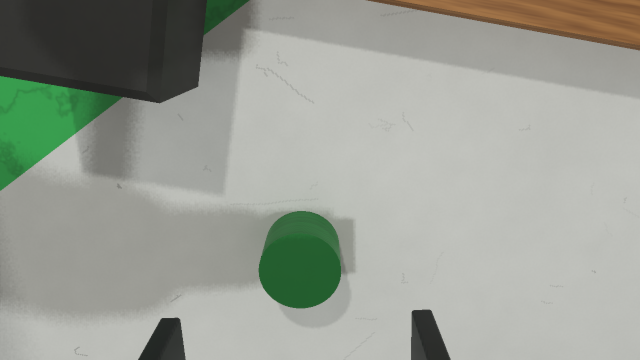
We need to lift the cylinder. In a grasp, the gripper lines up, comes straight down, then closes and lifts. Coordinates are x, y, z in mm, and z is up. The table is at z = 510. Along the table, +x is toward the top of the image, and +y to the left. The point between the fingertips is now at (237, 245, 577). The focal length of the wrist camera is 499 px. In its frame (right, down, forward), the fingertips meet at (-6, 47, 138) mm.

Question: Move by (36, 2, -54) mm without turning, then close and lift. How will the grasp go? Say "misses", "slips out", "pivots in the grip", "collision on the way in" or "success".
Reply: misses
